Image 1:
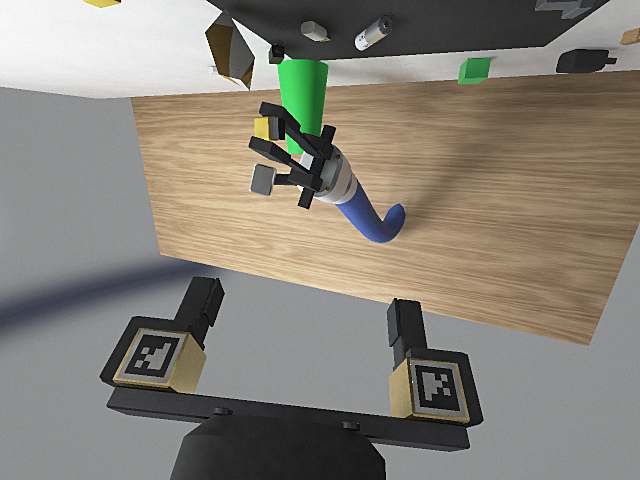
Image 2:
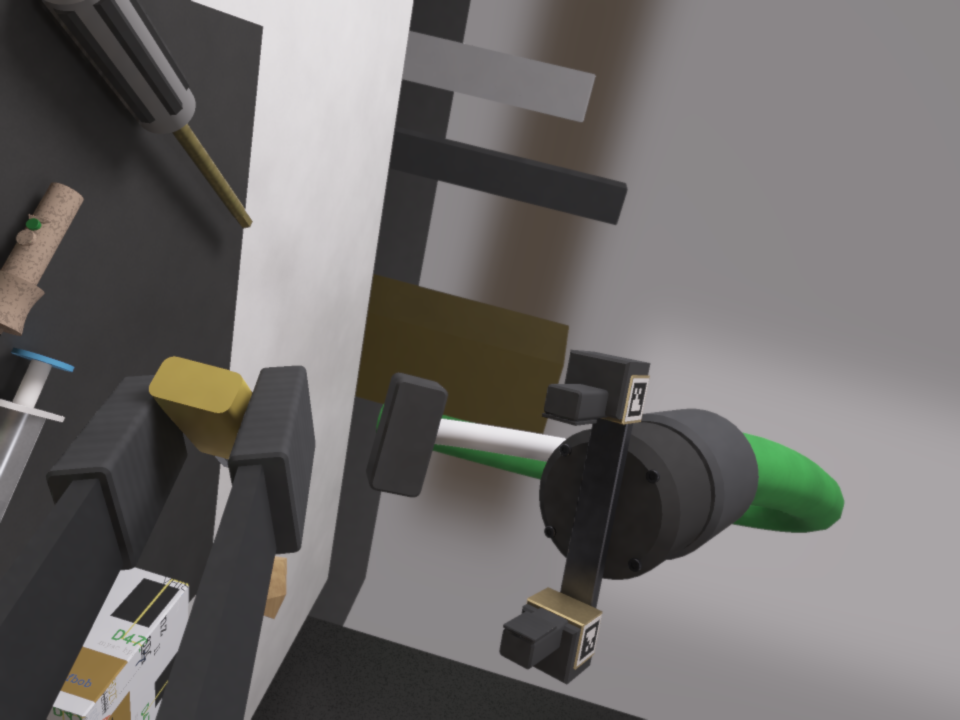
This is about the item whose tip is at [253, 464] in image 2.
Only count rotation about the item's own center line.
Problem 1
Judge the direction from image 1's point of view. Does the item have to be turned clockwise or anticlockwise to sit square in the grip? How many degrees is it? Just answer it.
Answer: clockwise, 22°
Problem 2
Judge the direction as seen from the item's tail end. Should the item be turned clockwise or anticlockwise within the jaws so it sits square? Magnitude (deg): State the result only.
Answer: anticlockwise, 22°
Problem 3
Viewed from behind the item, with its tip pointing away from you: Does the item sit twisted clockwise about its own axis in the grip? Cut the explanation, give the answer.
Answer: yes
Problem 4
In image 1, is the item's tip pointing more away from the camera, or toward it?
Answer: toward
